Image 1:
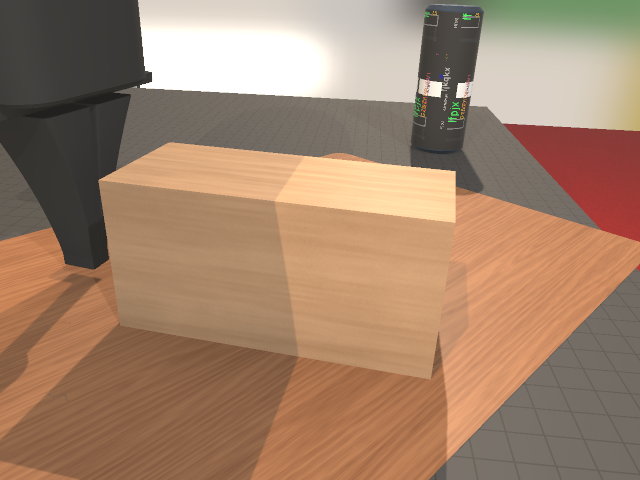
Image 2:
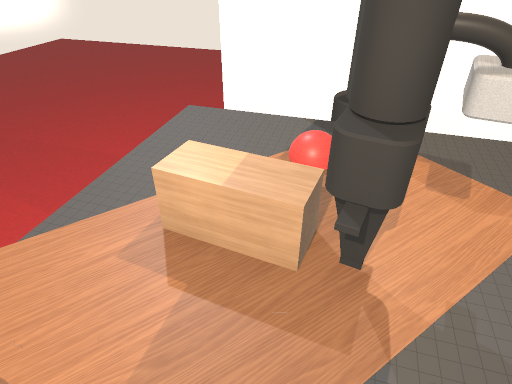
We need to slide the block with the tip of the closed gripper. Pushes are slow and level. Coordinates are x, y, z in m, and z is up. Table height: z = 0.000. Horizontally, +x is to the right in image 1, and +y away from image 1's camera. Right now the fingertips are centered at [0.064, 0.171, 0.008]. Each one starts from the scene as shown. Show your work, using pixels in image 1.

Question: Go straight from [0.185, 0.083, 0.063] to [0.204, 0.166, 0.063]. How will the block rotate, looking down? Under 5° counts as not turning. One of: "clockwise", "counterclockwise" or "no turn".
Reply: Center of mass: [286, 248]
Path: [312, 252] to [352, 177]
Looking along the push, its line passes 0.024 m right of the center of mass.
Pushing on the right turns it counterclockwise.
Answer: counterclockwise

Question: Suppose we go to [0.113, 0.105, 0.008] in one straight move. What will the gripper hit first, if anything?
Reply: Path of the gripper's tip: [87, 261] to [142, 337]
Height above the table: 0.008 m to 0.008 m
After 0.033 m, a finger hits the block at [143, 156].
Answer: The block

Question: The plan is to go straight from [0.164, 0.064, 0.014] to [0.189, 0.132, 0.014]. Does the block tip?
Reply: Center of mass: [286, 248]
Path: [249, 396] to [319, 297]
The push is 0.014 m up, and the edge of the base is 0.031 m past the center of mass.
Tipping takes table friction over about 2.2, and most tables have less.
Answer: No

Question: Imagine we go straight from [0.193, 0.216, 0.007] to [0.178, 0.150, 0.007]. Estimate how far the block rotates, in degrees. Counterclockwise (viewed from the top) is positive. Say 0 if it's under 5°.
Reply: Center of mass: [286, 248]
Path: [324, 234] to [295, 289]
Looking along the push, its line passes 0.002 m left of the center of mass.
That leaves almost no lever to turn it.
Answer: 0

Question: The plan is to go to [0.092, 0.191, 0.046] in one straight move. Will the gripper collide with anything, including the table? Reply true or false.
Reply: Path of the gripper's tip: [87, 261] to [141, 184]
Height above the table: 0.008 m to 0.046 m
Nothing is in the way.
Answer: false
